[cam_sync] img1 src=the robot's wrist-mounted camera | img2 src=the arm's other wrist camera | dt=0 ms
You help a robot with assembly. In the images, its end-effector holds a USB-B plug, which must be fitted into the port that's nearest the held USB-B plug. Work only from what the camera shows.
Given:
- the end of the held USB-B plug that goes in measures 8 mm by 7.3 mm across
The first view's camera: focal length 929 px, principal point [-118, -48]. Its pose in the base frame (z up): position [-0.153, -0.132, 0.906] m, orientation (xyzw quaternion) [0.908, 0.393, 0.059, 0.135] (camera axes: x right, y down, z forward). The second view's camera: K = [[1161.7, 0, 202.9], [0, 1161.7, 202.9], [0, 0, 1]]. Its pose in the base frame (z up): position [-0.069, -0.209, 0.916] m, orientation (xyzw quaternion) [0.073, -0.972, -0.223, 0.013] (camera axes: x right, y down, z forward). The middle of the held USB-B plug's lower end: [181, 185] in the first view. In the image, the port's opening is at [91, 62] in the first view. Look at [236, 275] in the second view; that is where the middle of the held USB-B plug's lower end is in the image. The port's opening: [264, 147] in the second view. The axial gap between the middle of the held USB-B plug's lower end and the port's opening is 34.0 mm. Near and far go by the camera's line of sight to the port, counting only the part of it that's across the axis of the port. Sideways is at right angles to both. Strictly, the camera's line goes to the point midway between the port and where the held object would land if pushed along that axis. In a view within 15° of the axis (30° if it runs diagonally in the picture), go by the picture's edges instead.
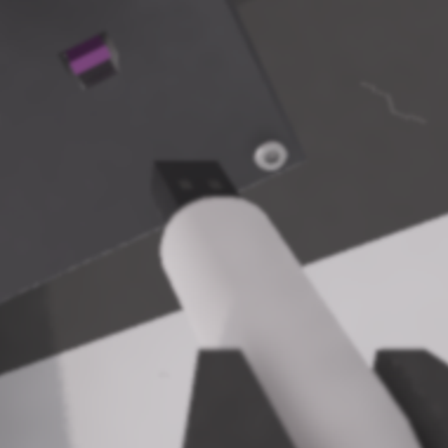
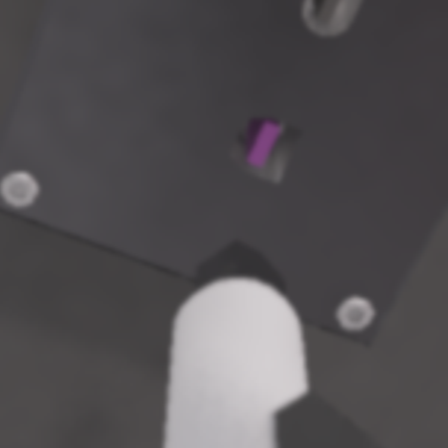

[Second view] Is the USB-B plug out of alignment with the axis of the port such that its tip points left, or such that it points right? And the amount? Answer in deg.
Right, 1 degree
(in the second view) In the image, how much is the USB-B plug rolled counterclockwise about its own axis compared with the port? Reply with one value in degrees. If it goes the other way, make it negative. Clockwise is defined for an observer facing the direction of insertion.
-29
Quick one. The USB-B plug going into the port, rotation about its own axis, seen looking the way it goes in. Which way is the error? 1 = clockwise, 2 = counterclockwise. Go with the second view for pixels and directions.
1
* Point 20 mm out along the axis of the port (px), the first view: [122, 119]
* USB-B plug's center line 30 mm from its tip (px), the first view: [279, 355]
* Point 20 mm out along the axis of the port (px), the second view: [270, 211]
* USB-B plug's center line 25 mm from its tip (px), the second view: [238, 406]
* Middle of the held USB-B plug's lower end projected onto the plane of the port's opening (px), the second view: [231, 153]
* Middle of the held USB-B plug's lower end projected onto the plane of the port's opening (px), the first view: [116, 73]
